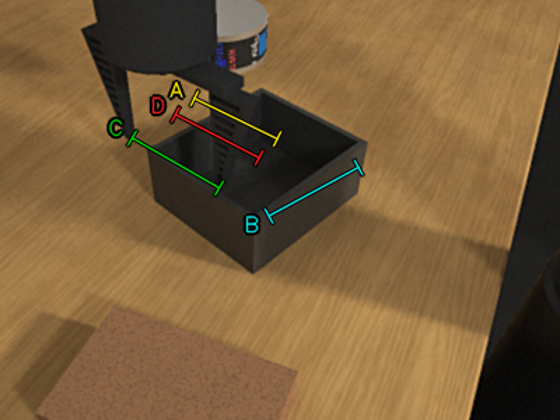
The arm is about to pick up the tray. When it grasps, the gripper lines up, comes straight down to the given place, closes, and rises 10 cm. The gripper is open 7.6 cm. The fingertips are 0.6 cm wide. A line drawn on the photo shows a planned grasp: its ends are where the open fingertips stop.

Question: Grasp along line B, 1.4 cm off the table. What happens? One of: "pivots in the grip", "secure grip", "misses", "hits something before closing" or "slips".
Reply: secure grip
